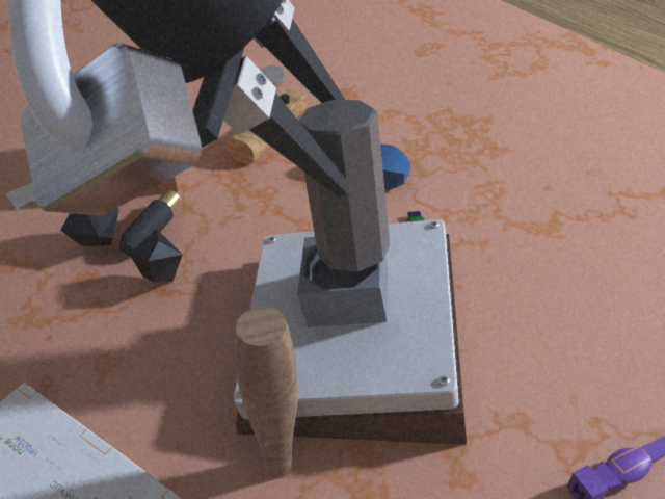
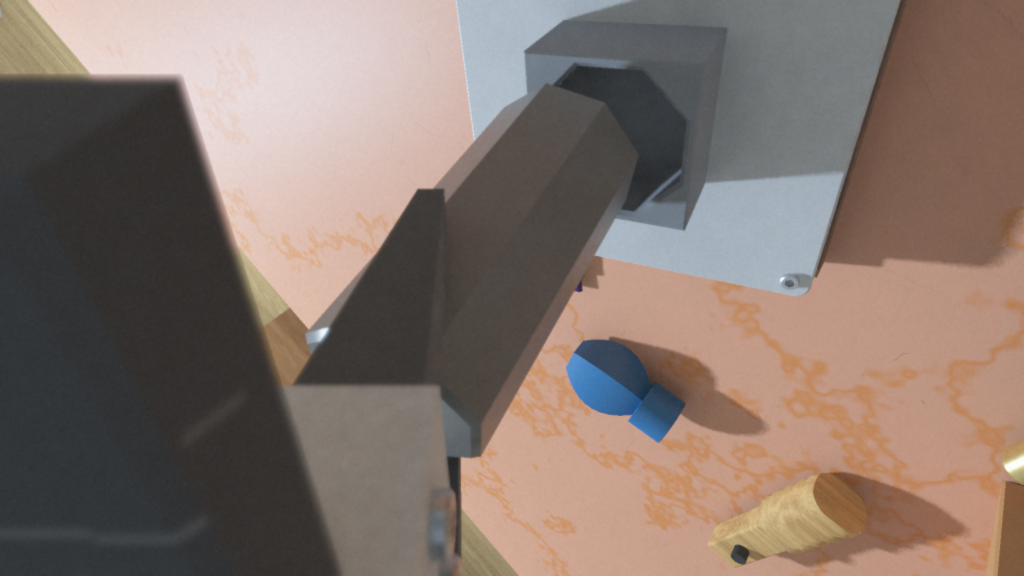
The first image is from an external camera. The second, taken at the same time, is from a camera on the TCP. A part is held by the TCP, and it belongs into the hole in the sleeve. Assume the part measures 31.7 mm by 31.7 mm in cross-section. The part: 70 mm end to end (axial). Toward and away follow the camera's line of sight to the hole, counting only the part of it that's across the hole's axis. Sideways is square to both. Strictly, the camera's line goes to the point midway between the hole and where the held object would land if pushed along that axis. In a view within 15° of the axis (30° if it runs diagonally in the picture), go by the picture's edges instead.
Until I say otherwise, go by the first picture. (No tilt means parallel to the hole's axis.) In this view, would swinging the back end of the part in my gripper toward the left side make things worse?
No
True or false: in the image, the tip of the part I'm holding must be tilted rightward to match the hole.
True
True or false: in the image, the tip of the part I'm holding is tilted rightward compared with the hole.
False
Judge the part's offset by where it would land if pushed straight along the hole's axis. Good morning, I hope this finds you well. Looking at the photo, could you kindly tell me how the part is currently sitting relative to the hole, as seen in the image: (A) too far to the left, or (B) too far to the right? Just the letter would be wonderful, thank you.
B
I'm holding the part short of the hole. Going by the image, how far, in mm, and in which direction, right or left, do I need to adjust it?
7.4 mm, left
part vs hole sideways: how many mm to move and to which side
7.4 mm, left
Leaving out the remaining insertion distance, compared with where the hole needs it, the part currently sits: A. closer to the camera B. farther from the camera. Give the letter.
A
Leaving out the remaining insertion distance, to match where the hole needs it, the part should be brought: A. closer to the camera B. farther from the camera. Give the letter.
B
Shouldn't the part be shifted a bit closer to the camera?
No
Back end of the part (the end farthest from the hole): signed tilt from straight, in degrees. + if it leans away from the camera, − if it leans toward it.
8°
